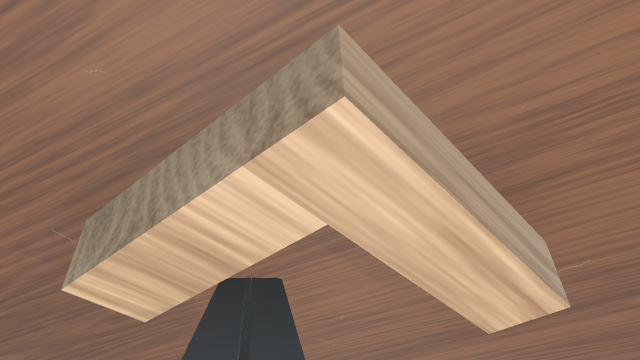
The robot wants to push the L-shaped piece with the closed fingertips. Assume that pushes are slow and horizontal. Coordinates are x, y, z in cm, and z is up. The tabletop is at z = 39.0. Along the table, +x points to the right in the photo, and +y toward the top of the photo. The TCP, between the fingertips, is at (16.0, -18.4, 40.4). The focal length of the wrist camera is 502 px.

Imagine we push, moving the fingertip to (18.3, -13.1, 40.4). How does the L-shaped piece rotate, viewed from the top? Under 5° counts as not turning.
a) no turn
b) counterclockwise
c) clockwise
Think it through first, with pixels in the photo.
The push goes from (252, 281) to (346, 130).
In the photo, it goes mostly up.
The center of mass is at (333, 216). Projected to the push's height, it's at (333, 229).
The push's line passes left of the center of mass.
Pushing up, left of the center of mass, turns it clockwise.
Answer: c
